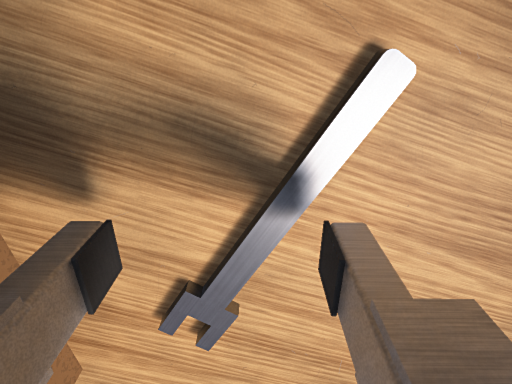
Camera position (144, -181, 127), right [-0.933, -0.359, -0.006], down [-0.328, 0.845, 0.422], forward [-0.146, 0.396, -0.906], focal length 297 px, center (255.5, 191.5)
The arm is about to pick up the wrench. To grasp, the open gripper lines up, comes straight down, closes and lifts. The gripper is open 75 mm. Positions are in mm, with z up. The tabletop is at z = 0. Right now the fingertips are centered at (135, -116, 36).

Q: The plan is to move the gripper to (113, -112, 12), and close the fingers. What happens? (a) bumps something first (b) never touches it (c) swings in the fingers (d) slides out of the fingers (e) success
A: b

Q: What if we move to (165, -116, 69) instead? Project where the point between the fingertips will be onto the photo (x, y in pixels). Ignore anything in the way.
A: (87, 283)

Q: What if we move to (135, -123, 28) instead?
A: (227, 217)
